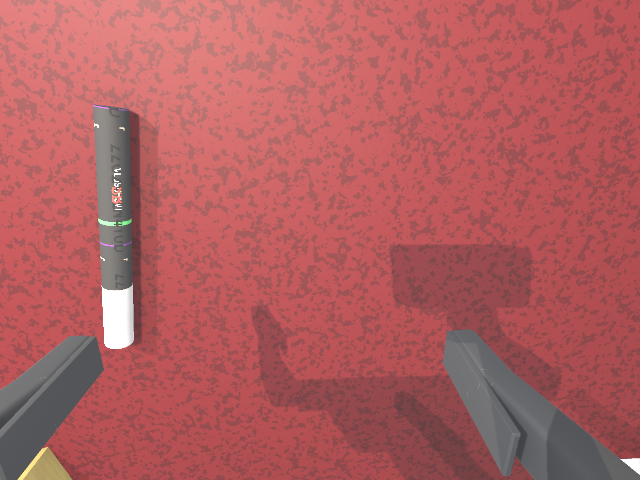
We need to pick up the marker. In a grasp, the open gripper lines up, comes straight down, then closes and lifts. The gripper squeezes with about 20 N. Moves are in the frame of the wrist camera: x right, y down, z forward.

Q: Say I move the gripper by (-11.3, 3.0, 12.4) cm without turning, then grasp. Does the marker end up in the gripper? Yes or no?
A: Yes
